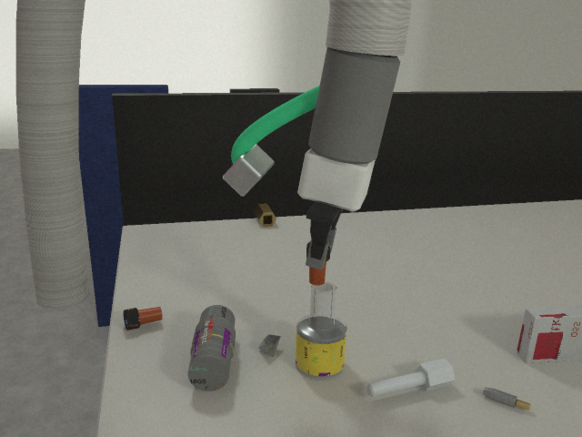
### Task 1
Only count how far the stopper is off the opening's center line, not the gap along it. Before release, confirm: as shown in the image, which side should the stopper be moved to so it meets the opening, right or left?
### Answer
Right

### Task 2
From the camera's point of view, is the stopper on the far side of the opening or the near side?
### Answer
The far side

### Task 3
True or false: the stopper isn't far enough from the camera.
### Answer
False

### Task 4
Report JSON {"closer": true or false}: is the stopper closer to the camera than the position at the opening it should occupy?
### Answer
{"closer": false}
